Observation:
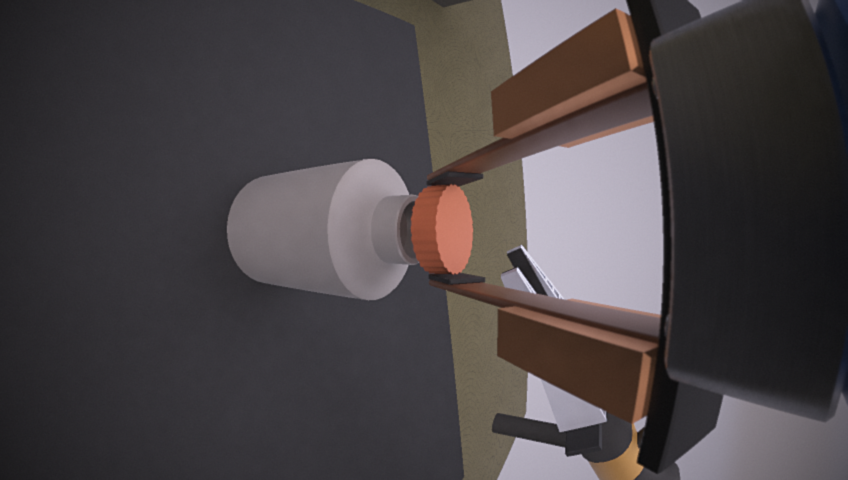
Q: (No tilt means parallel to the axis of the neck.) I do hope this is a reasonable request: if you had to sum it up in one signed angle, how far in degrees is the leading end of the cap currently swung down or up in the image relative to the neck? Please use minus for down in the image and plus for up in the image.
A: -2°
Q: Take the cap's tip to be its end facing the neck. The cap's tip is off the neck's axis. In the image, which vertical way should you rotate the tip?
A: Up
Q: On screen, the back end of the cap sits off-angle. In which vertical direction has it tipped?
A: Up
